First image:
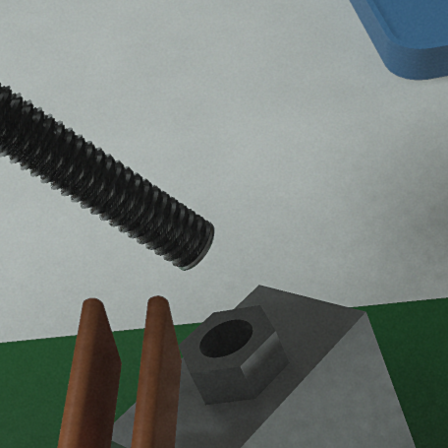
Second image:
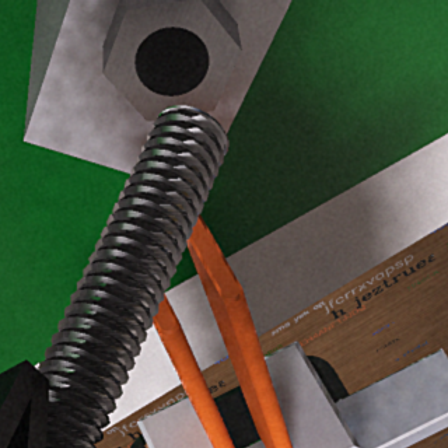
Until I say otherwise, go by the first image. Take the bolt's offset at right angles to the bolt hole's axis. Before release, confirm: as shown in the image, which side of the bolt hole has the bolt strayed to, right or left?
Right
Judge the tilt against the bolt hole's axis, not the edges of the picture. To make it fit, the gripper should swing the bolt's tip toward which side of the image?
Left
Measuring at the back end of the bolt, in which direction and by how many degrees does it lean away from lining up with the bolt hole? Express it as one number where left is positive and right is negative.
+29°
